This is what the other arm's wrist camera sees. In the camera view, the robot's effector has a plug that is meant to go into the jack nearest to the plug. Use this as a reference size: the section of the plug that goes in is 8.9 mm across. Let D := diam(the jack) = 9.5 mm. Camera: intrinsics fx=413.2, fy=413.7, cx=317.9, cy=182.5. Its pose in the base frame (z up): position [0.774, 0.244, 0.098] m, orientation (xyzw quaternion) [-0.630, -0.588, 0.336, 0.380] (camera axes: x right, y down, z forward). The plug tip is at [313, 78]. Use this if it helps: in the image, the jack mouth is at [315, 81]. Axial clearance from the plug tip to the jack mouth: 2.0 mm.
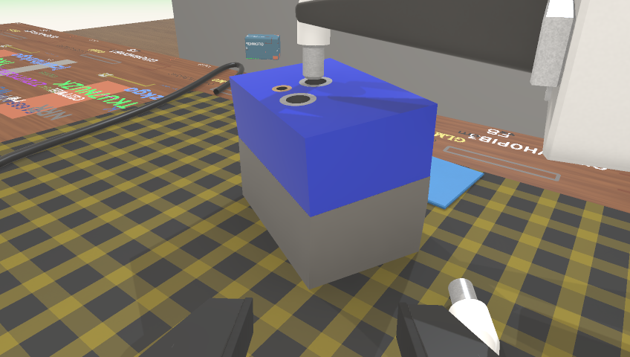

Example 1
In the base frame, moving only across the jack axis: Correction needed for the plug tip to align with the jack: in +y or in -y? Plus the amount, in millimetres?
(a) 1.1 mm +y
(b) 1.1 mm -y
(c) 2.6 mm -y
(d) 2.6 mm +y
a
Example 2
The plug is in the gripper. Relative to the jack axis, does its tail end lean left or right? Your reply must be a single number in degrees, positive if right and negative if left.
4
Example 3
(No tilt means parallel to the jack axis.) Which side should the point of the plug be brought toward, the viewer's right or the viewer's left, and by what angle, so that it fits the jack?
The viewer's right, 4°
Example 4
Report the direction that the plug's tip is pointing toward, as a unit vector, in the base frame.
[0.07, 0.00, -1.00]
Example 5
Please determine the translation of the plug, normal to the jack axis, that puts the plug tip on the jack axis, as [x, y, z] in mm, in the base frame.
[-1.8, 1.1, 0.1]
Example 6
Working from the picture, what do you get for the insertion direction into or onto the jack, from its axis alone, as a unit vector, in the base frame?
[-0.03, 0.07, -1.00]
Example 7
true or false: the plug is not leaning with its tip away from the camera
true
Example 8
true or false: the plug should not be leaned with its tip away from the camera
false
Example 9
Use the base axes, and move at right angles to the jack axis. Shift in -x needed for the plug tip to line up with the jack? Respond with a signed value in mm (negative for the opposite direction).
1.8
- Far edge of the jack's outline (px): [315, 78]
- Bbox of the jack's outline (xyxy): [304, 78, 326, 85]
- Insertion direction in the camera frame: [0.05, 0.86, 0.52]
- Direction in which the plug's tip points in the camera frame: [-0.01, 0.91, 0.42]
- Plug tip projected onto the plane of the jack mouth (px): [313, 83]
